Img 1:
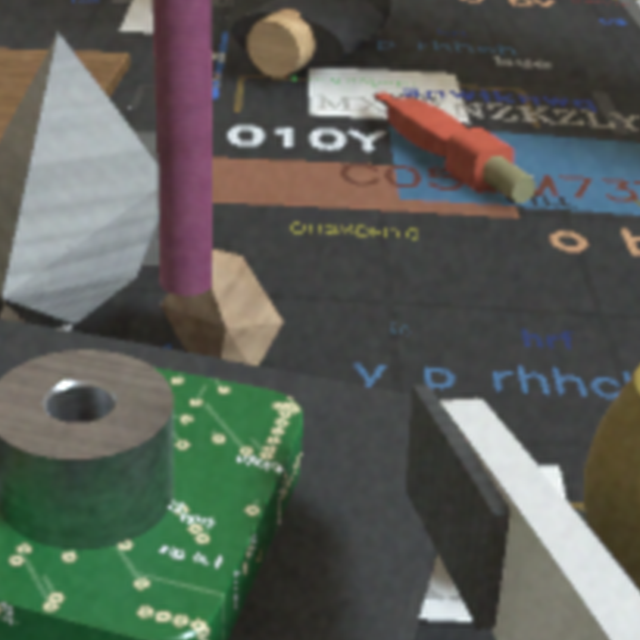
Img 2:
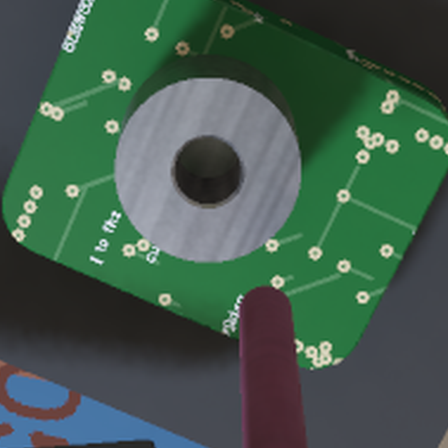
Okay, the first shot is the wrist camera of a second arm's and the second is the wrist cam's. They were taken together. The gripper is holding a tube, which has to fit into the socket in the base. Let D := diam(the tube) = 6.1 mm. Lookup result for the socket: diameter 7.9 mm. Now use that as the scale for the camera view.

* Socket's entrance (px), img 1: (79, 401)
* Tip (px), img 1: (186, 282)
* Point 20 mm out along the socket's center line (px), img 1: (70, 249)
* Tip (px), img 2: (265, 311)
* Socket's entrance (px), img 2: (208, 172)
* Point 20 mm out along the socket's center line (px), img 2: (207, 220)
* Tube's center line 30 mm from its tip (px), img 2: (272, 409)
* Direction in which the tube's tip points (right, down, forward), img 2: [0.00, -0.45, 0.89]
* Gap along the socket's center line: 11.3 mm
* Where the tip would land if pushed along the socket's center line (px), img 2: (263, 280)
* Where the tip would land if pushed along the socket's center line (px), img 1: (186, 363)

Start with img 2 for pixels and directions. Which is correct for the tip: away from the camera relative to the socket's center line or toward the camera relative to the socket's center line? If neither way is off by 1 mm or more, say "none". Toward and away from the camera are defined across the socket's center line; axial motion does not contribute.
Away

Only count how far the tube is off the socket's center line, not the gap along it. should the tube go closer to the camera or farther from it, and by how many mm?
closer to the camera, 13.4 mm
